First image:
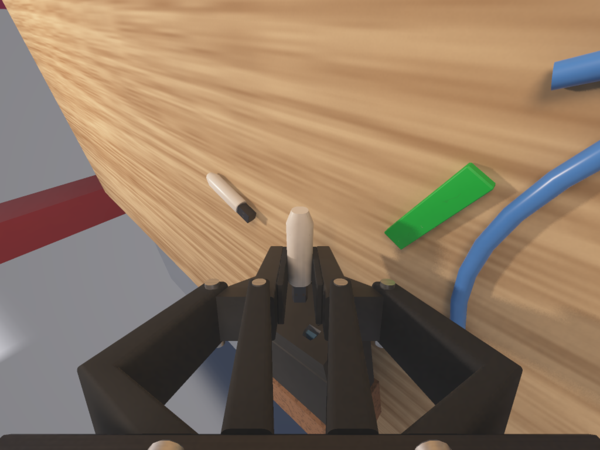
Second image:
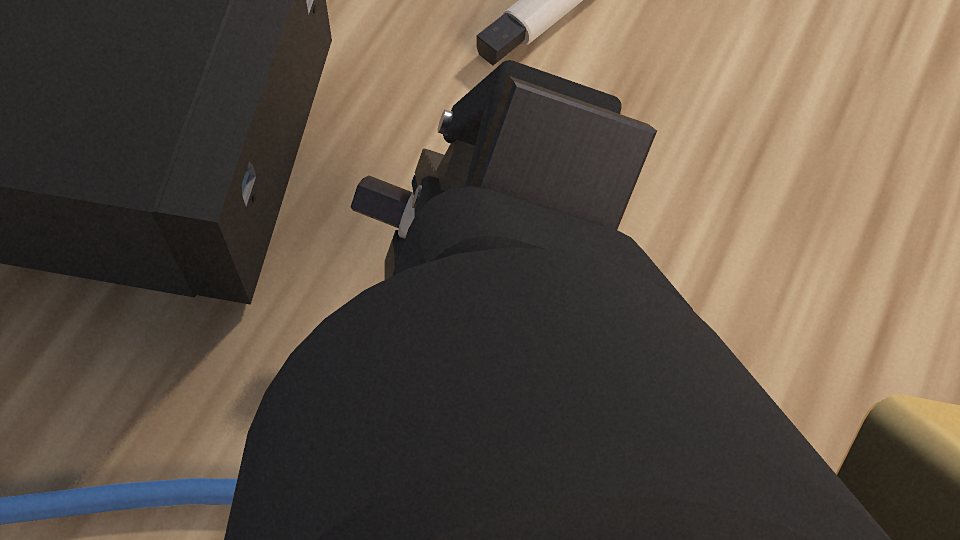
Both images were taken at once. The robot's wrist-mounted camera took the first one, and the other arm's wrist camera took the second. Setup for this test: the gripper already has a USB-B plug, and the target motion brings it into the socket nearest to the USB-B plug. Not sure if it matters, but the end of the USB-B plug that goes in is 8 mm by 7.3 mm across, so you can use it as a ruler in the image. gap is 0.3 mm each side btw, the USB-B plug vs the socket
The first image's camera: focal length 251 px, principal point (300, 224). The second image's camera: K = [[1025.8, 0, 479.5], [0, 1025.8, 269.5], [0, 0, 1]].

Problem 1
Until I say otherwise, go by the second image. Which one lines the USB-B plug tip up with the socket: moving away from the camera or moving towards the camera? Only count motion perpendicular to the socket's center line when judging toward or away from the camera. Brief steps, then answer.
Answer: The second image: tip at (358, 193), socket at (248, 182)
The first image: tip at (299, 297), socket at (310, 332)
Let g be the gap along the axis, d the offset away from the second image's camera, and s the offset downward in the second image
s ≈ -1.6 mm
In the second image it looks 24.3 mm out along the axis: 0.96 g + 0.28 d = 24.3
In the first image it looks 17.3 mm out along the axis: 0.64 g + 0.71 d - 0.3 s = 17.3
Solving: g = 25.0 mm, d = 1.2 mm
Answer: towards
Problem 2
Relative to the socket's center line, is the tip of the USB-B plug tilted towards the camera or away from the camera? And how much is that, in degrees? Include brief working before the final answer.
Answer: If it were straight, the USB-B plug would be seen about 80° from end-on
It's seen about 78° from end-on
Its tail end leans 80 - 78 = 2° towards the camera, so its tip points away from the camera
Answer: away, 2°
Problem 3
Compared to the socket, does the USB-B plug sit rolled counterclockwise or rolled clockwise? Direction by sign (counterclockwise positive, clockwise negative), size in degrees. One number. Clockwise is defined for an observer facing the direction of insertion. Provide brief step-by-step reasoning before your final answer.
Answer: Across its tip, its midline runs from (352, 209) to (363, 177)
Matched to the socket, that would run from (350, 207) to (365, 179)
So it's rolled about 42° counterclockwise
Answer: 42
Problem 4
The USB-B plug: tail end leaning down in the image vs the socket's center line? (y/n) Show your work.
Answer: Tip at (358, 193)
10 mm back along its center line: (398, 209)
If it were straight, that would be at (401, 200)
The difference has a component of 8.9 px down in the image
At about 4.43 px/mm, that's 8.9 / 4.43 = 2.0 mm
Its tail end leans asin(2.0 / 10) = 12° that way, so its tip points up in the image
Answer: yes
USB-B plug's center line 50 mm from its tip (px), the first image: (299, 210)
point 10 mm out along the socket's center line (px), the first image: (307, 320)
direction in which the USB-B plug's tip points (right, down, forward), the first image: [0.00, 0.85, 0.53]
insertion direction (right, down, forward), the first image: [0.19, 0.87, 0.46]
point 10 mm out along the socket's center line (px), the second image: (291, 189)
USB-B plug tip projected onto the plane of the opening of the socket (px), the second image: (251, 175)
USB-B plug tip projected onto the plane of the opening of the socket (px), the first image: (308, 330)
